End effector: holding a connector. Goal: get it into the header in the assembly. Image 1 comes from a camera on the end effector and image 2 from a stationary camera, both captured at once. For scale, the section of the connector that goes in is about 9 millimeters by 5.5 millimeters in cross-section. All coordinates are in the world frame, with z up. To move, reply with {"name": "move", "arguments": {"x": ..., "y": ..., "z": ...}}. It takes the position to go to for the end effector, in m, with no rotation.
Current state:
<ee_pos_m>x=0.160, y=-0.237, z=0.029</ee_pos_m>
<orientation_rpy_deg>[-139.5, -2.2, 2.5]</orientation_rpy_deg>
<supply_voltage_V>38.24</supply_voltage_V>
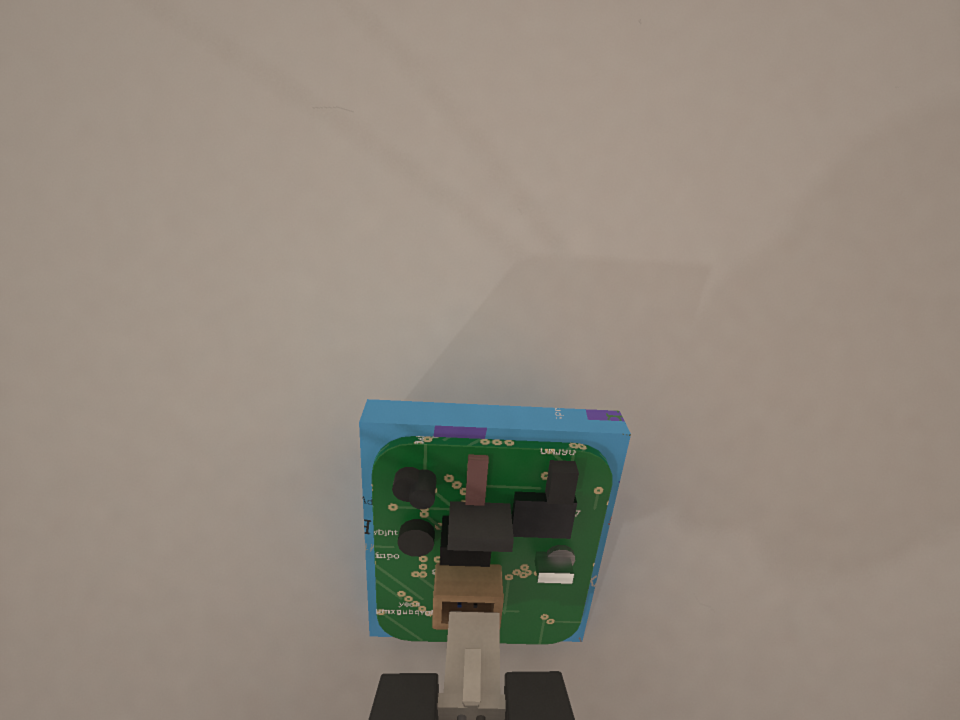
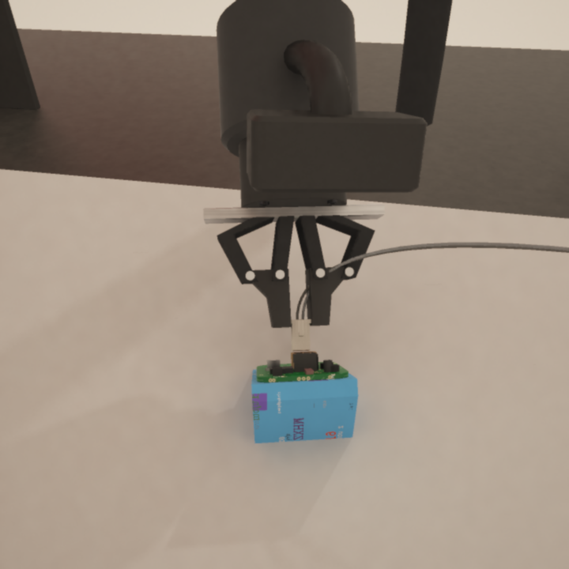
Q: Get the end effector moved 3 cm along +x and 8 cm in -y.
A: {"name": "move", "arguments": {"x": 0.190, "y": -0.317, "z": 0.029}}
